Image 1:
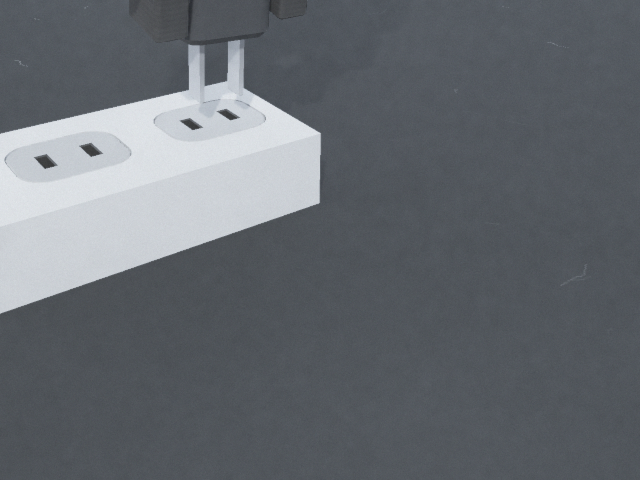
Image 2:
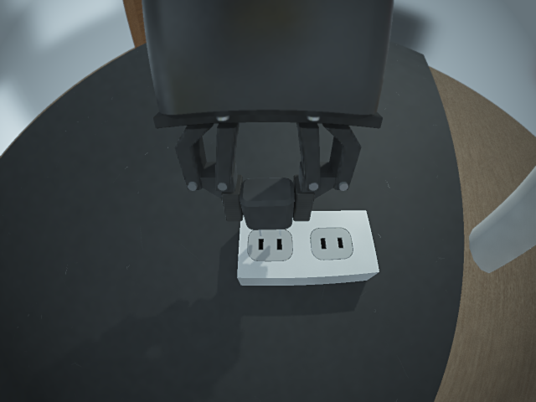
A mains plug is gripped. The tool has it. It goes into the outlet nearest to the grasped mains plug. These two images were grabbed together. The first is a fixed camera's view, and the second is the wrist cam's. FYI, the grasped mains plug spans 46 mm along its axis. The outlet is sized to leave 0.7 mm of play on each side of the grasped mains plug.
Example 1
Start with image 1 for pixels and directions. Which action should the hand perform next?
Swing the mains plug's upper end 3° left, pivoting on its bottom. Shift the mains plug 2.2 mm left and 4.5 mm to the far side. Then slide it straight in.

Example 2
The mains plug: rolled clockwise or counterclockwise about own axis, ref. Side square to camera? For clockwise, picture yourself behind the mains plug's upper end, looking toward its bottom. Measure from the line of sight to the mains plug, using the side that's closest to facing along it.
Counterclockwise
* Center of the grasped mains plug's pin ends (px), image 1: (216, 96)
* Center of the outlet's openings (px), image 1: (210, 119)
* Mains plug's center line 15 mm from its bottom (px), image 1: (216, 45)
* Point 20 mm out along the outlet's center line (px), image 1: (206, 54)
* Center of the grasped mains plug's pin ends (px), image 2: (270, 232)
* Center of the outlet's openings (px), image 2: (270, 244)
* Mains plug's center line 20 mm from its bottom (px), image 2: (269, 216)
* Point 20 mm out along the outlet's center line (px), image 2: (270, 231)
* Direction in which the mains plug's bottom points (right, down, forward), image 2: [0.05, 0.57, 0.82]
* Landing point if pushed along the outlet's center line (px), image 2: (270, 237)
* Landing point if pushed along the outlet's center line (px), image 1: (217, 125)

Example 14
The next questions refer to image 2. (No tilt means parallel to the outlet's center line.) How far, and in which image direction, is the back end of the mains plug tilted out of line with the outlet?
3° to the left
